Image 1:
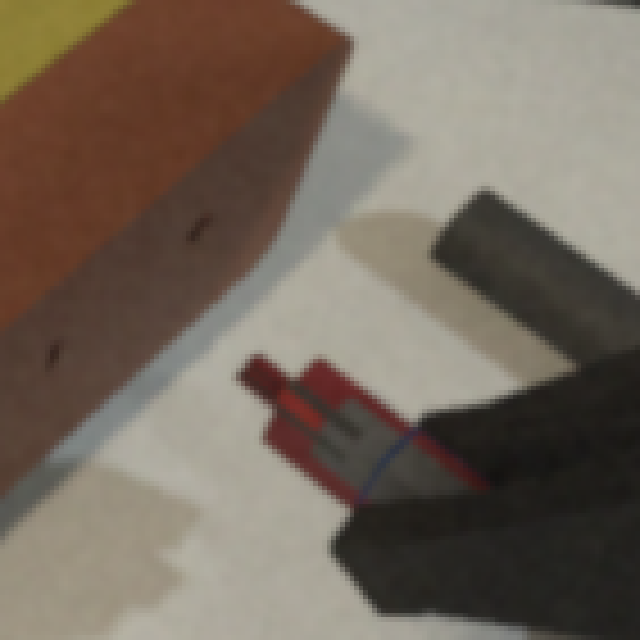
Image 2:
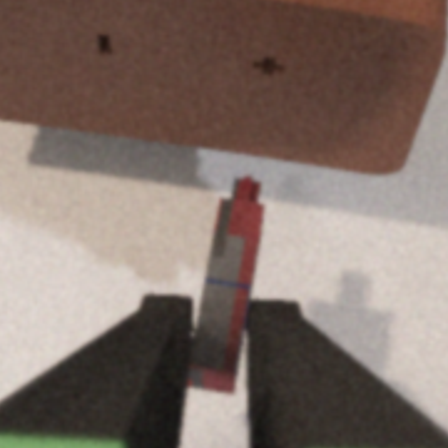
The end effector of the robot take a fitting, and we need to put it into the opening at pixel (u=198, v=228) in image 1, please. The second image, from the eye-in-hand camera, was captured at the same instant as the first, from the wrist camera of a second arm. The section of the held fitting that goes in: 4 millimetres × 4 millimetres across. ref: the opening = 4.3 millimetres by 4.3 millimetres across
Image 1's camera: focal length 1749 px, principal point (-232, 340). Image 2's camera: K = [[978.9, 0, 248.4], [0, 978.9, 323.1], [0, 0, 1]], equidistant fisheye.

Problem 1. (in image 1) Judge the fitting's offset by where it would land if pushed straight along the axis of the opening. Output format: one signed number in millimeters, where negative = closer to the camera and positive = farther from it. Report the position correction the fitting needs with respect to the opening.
-11.0
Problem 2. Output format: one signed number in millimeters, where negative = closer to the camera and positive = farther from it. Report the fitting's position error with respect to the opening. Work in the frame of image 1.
11.0
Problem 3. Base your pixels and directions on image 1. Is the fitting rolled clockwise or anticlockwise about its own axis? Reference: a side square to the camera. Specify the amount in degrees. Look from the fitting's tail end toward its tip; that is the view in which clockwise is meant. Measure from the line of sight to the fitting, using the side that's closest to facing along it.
Hard to tell from this view: probably between 52.0 deg clockwise and 5.0 deg anticlockwise. A closer look or another angle would help.
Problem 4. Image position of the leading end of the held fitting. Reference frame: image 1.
(246, 365)
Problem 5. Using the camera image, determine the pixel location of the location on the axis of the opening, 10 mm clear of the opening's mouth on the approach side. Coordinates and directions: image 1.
(275, 284)
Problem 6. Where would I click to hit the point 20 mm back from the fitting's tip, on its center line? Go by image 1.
(398, 482)
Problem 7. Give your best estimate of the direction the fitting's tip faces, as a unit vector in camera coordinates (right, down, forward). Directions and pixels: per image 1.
[-0.69, -0.61, 0.40]
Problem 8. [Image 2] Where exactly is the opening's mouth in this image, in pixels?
(268, 66)
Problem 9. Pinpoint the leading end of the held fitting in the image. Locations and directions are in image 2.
(248, 181)
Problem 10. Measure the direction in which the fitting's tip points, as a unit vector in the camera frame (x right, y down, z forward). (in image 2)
[0.16, -0.93, 0.33]
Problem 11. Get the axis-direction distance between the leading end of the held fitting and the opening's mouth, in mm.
10.8 mm
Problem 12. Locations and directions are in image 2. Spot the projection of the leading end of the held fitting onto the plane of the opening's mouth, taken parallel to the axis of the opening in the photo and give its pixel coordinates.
(259, 118)
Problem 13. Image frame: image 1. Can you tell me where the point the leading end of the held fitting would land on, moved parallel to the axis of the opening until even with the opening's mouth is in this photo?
(169, 306)
